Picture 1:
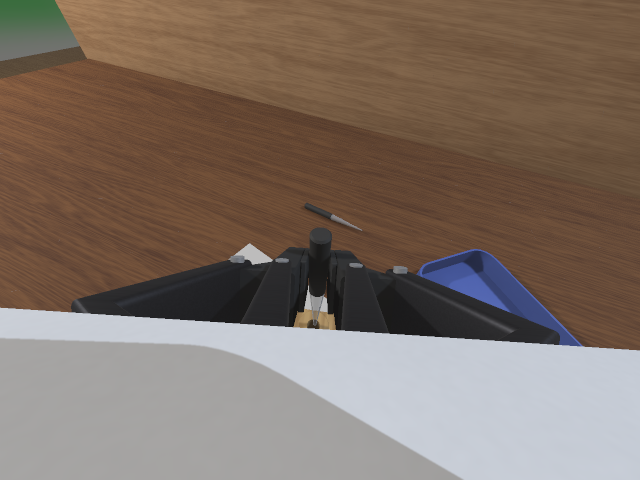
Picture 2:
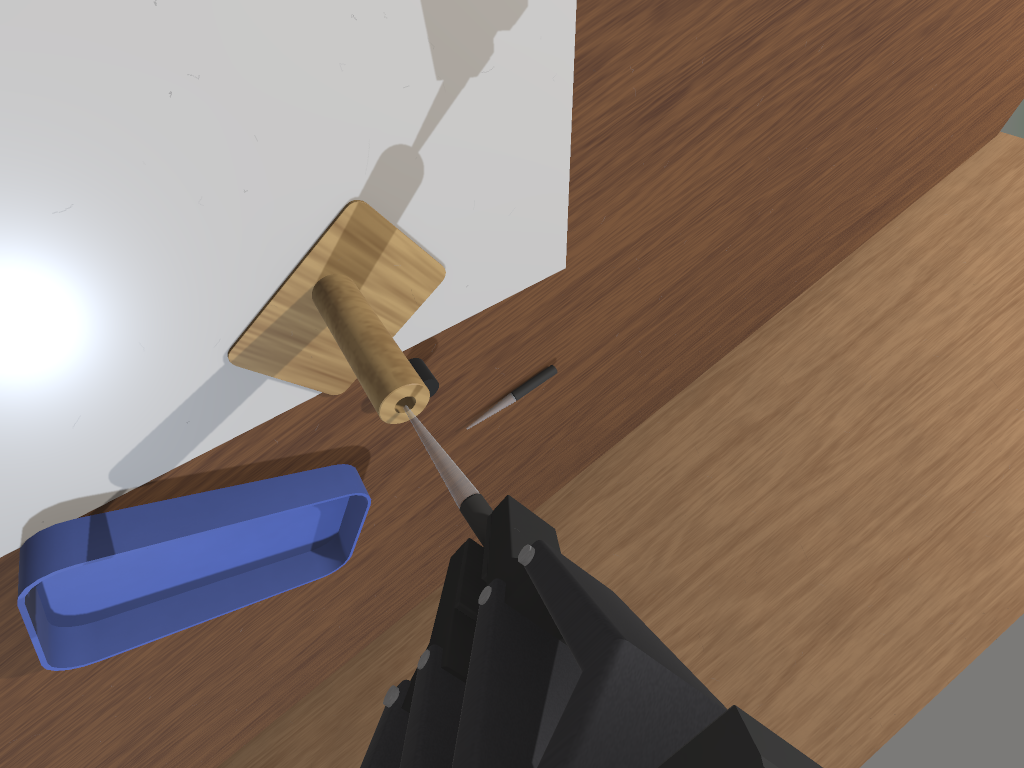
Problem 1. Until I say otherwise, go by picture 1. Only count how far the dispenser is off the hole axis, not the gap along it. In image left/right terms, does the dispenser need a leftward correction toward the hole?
Yes
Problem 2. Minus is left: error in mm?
1.0 mm
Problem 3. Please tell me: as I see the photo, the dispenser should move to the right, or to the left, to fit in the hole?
To the left
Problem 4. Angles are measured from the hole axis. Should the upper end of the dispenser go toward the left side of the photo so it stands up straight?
No
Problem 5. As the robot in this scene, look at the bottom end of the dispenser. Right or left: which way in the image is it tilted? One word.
right
